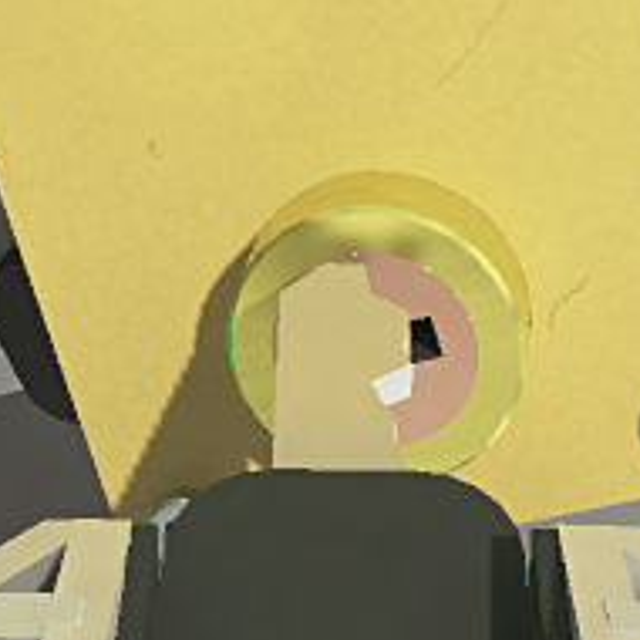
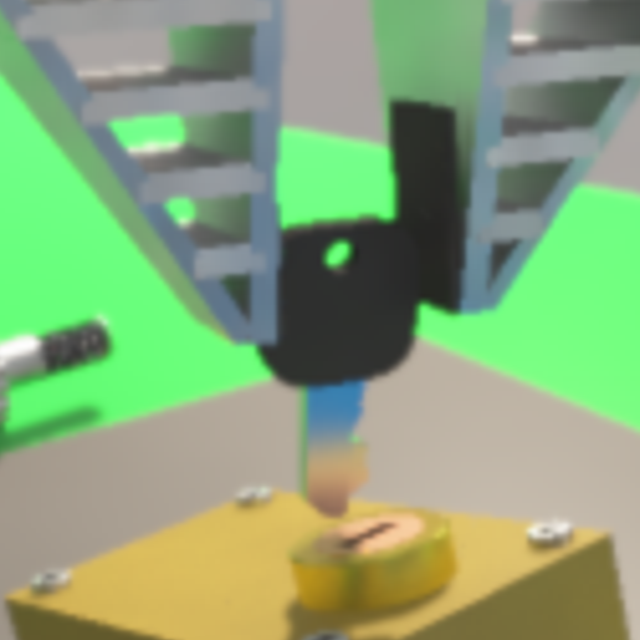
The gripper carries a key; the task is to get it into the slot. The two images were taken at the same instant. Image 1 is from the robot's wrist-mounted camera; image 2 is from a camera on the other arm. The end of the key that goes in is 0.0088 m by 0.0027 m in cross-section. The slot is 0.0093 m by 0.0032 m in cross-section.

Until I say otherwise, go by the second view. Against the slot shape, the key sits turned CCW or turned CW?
CW
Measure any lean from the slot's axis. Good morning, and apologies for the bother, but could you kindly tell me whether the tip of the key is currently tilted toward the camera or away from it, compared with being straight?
Away
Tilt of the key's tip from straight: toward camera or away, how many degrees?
Away, 12°
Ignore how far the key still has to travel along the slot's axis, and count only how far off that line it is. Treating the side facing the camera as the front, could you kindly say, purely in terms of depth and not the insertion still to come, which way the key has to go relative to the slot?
Toward the front
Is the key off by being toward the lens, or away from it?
Away from the lens, 5.4 mm.
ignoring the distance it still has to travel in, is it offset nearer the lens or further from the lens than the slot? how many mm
further from the lens, 5.4 mm
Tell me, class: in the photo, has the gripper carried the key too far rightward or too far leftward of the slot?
It has carried it too far leftward.
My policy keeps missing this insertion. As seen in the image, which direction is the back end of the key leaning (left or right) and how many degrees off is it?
Right, 12 degrees
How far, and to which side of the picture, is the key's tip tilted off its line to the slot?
12° to the left
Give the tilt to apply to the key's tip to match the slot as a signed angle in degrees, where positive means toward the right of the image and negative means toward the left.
+12°
